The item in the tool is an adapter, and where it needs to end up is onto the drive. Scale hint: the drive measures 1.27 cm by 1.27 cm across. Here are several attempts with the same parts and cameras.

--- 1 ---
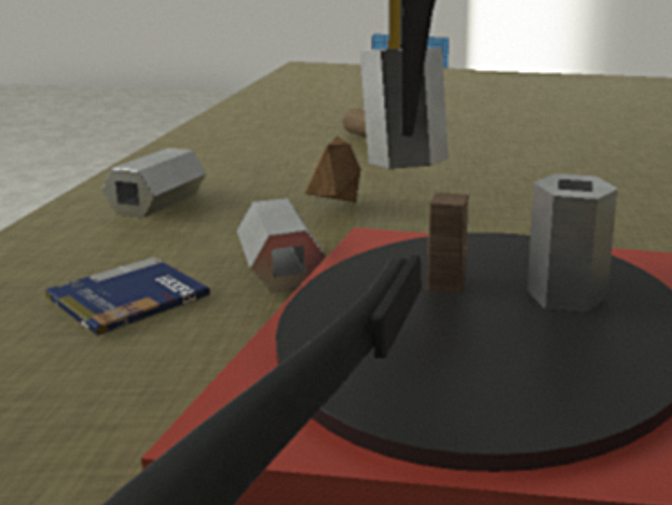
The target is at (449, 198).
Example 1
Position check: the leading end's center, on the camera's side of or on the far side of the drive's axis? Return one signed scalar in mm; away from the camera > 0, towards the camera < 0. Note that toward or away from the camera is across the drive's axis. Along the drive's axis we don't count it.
21.0
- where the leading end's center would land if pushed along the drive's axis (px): (408, 181)

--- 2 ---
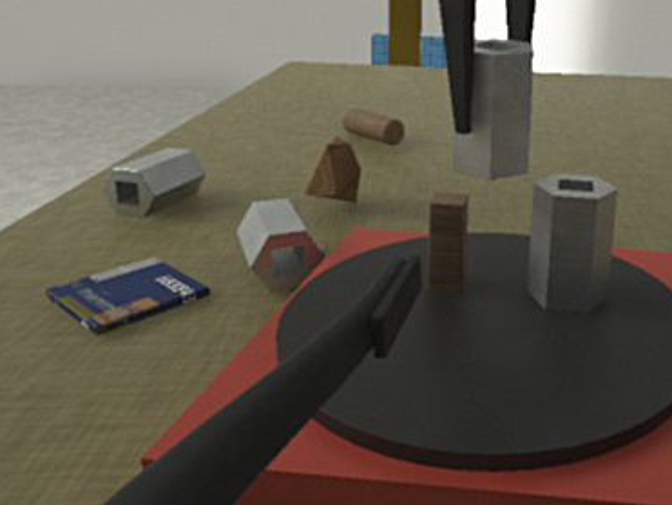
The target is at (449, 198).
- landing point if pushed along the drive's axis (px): (489, 200)

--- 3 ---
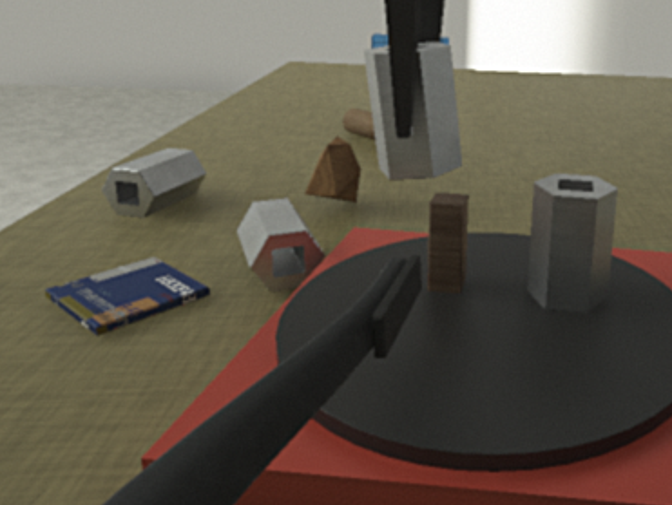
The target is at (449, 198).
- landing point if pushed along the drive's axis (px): (420, 197)

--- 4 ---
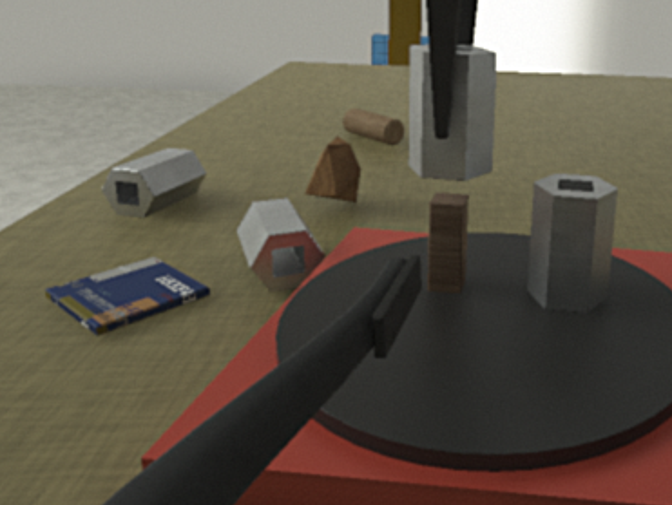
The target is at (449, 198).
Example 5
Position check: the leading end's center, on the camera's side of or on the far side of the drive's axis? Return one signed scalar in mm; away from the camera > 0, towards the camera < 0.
0.0
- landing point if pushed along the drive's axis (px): (449, 198)

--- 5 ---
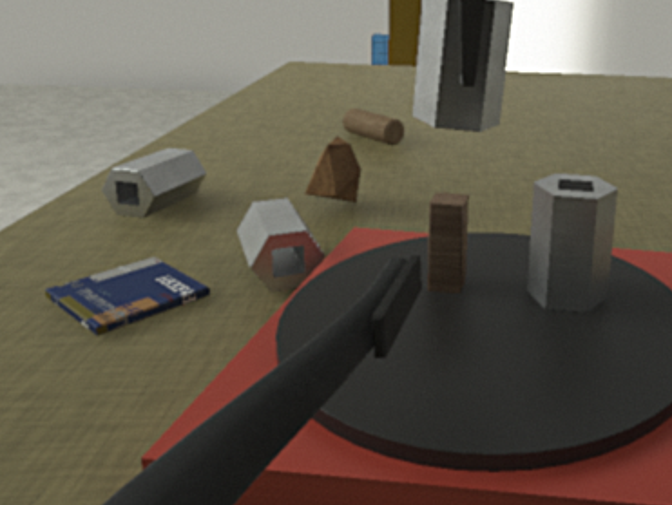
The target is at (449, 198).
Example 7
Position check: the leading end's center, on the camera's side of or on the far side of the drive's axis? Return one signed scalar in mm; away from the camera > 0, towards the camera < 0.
-3.1
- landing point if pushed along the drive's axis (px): (453, 201)

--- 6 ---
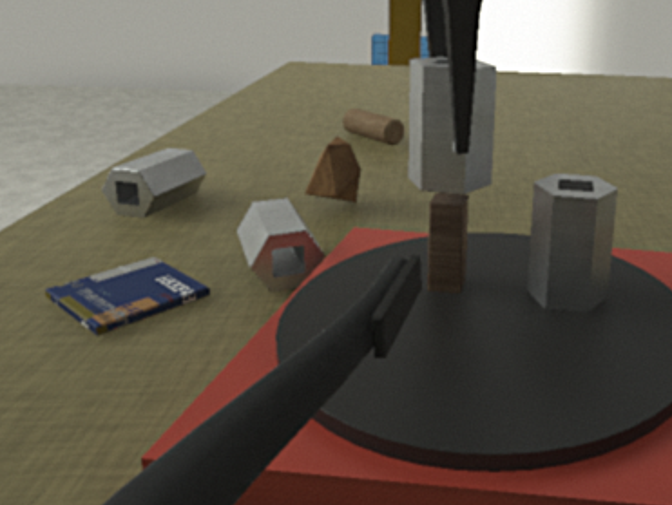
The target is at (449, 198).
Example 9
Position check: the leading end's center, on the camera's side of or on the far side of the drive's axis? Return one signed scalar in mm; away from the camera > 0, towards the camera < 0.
0.0
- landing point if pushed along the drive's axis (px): (449, 198)
